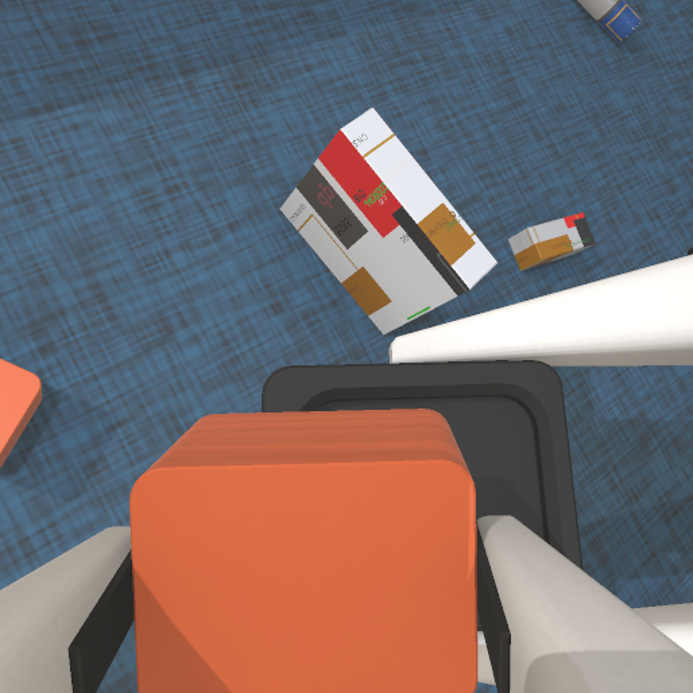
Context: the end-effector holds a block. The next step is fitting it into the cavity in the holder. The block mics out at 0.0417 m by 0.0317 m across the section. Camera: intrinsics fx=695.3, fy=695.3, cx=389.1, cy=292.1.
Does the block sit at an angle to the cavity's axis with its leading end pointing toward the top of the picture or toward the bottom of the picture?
Up

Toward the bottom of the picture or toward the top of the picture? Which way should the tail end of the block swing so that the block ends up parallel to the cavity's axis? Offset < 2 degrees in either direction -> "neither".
Up

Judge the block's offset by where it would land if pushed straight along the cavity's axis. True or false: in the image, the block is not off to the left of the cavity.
False

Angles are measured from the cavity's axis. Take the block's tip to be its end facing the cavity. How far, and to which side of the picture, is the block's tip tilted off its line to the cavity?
6° to the right

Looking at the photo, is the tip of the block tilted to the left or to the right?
To the right.

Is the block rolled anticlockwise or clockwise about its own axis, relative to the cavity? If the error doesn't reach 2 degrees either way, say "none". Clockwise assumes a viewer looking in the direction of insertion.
none

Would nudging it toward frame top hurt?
No

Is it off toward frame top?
No

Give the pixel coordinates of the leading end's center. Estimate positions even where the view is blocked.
(322, 508)

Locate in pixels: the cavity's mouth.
(428, 493)

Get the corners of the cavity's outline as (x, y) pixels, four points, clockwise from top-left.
(302, 399), (537, 392), (558, 591), (304, 609)

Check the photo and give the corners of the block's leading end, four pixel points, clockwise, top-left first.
(188, 414), (450, 407), (452, 599), (195, 607)

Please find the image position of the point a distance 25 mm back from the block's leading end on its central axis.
(308, 582)

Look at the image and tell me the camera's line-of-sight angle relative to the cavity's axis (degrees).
10 degrees

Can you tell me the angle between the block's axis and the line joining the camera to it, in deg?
21 degrees

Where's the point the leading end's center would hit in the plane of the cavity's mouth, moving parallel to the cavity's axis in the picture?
(318, 505)

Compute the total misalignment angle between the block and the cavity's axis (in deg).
20 degrees
